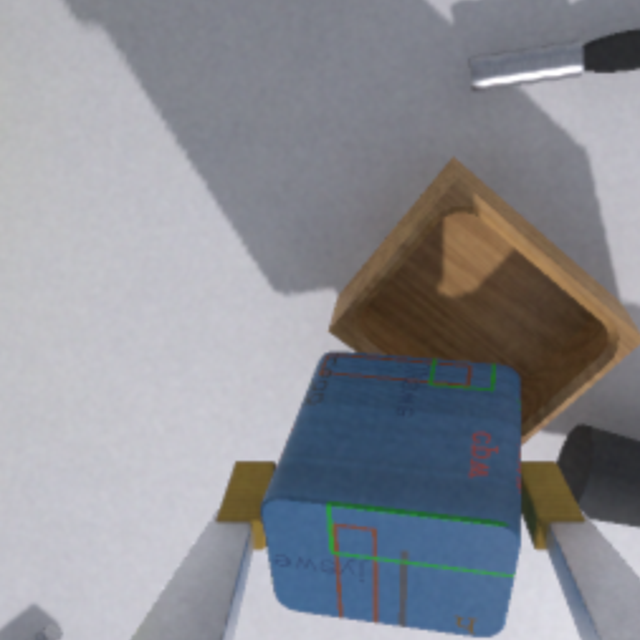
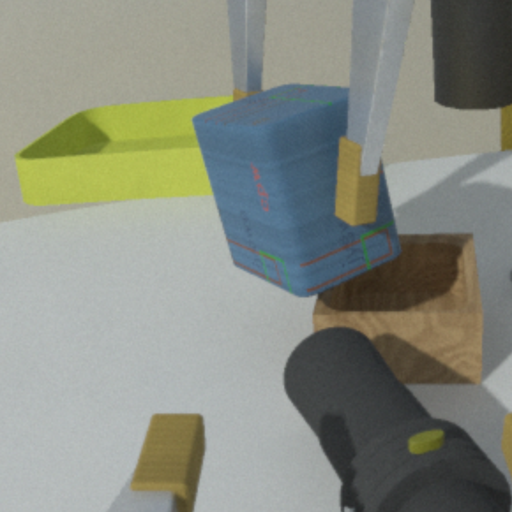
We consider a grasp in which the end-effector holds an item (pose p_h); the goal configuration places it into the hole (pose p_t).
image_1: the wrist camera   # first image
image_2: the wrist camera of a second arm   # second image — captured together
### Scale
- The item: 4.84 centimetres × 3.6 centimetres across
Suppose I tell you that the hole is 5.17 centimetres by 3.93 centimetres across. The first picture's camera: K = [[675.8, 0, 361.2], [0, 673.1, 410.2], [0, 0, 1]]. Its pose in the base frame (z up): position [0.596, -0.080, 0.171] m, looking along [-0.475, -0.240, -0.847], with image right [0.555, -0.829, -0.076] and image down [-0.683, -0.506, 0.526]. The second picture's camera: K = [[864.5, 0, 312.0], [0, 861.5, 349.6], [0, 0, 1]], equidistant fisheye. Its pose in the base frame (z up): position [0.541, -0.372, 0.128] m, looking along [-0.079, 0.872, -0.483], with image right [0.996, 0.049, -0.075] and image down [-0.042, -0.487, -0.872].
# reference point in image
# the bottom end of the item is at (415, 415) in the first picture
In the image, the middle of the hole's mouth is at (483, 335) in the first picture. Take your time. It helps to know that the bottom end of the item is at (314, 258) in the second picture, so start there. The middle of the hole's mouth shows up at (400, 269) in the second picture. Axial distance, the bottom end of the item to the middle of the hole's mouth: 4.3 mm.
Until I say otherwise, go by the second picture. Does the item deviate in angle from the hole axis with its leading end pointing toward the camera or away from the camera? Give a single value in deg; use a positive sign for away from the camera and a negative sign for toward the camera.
-1.1
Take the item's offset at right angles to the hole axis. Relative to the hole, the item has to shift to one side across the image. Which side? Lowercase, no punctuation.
right
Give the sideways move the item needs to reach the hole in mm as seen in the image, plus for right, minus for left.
+25.6 mm
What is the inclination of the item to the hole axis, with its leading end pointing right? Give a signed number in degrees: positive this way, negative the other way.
+9.0
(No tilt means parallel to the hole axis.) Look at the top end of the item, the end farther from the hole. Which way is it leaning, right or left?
Left
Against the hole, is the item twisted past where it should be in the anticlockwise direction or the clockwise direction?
anticlockwise
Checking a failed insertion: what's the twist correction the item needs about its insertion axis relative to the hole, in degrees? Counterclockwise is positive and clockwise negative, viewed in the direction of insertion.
-38.1°
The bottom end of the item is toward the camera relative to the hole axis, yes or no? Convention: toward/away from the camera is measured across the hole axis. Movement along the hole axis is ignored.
no
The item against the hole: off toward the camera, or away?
away
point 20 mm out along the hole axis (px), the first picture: (491, 376)
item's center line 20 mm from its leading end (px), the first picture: (405, 470)
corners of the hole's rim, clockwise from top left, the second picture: (342, 239), (462, 237), (469, 307), (326, 308)
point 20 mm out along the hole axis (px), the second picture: (398, 207)
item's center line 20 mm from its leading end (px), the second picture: (298, 197)
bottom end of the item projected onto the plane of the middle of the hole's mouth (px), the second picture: (315, 271)
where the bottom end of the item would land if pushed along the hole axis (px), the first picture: (415, 406)
